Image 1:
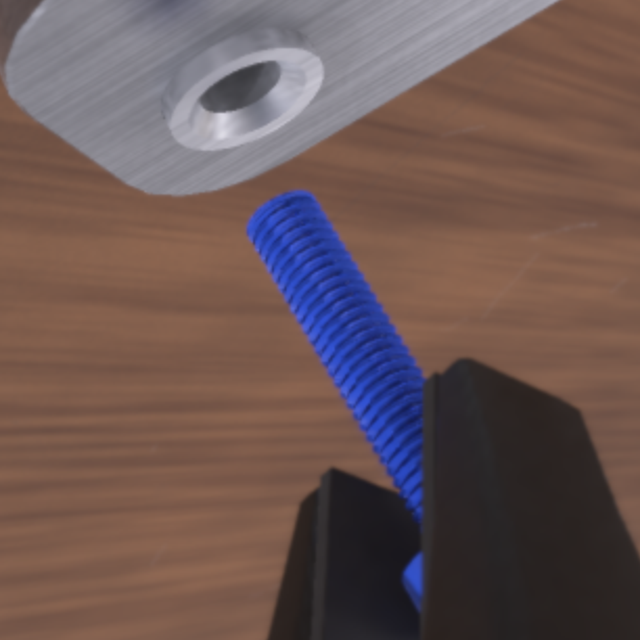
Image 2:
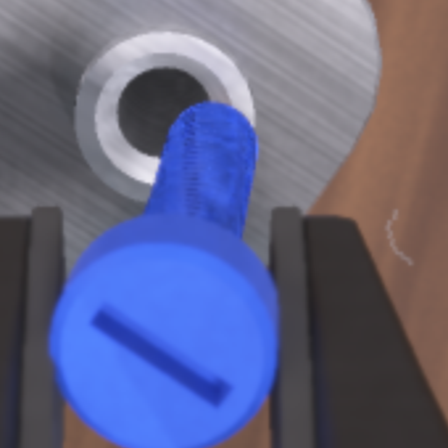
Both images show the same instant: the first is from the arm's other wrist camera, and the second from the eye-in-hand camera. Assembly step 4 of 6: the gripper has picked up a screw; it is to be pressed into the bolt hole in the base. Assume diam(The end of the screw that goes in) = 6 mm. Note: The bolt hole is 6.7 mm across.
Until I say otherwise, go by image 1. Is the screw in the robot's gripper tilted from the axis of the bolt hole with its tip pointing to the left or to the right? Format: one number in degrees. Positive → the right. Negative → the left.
-4
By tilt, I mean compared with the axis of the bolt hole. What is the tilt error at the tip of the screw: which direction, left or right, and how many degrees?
Left, 4°
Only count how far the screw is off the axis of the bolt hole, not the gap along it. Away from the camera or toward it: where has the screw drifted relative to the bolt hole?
Away from it
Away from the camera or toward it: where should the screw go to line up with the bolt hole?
Toward it
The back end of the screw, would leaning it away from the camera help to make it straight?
Yes
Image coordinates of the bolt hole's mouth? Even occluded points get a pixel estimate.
(248, 100)
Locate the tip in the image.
(280, 214)
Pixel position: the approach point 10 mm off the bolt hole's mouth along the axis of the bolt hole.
(301, 208)
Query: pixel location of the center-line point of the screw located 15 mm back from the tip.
(375, 372)
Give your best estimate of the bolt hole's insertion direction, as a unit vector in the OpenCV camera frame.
[-0.43, -0.83, 0.35]
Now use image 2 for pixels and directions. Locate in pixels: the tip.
(213, 143)
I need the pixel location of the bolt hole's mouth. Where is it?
(164, 119)
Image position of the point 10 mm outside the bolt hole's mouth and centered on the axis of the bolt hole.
(164, 166)
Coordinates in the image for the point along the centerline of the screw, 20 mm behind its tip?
(186, 252)
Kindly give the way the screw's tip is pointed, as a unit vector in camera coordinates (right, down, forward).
[0.10, -0.26, 0.96]
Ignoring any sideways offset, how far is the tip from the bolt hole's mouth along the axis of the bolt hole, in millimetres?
8.3 mm
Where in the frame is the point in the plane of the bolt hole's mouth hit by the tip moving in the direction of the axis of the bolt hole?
(210, 105)
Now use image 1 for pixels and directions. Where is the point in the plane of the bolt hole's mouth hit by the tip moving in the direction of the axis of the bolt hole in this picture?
(237, 126)
